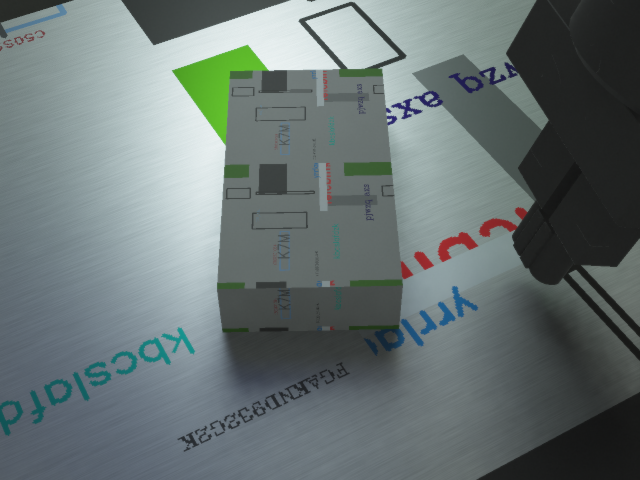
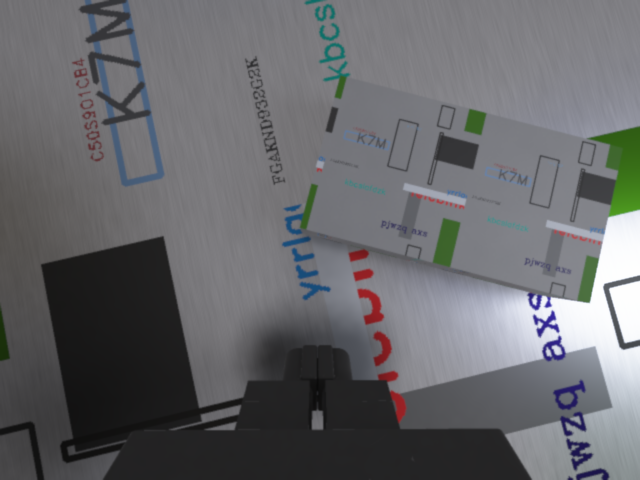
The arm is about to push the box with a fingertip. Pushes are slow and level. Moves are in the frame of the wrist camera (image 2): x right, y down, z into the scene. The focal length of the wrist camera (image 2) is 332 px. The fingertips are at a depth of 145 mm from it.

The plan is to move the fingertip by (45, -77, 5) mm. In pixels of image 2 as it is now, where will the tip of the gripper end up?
(416, 186)

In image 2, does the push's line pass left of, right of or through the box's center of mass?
Left of it

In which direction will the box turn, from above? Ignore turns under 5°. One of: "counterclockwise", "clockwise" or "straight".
clockwise

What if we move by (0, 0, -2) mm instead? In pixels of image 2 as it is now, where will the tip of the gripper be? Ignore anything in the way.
(317, 361)
